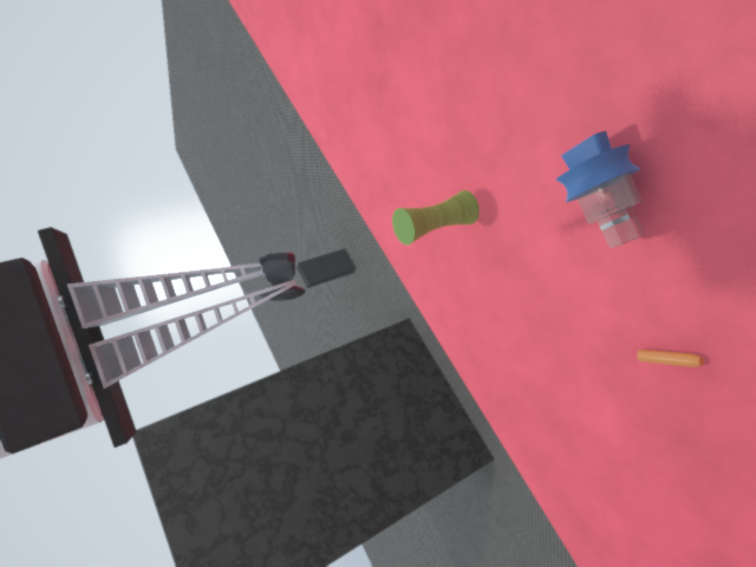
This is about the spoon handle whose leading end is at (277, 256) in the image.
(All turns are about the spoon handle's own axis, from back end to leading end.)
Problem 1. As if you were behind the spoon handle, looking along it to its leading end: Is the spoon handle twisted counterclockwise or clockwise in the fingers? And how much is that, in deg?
counterclockwise, 14°

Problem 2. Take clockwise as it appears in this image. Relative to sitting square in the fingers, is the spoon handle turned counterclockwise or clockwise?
clockwise

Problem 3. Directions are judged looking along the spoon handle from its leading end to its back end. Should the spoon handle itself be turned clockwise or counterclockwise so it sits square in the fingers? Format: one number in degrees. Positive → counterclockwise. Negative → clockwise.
+14
